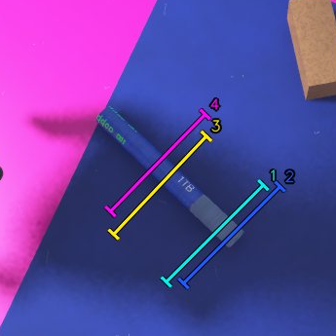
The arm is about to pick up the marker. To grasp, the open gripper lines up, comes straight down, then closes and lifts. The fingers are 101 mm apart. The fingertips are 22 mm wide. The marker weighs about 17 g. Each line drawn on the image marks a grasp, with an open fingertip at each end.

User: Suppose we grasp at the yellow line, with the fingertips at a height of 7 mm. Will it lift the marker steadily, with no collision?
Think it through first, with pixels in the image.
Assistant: Open fingertips: (113, 234) and (206, 136)
Way in: clear.
The fingers overlap it by 9 mm from their tips.
Width at the pads: 16 mm
Once gripped, the pads press on it head-on.
Weight: about 17 g
Center of mass: (169, 175), 0 mm horizontally from the middle of where it's gripped
The pads can hold that.
Answer: Yes.
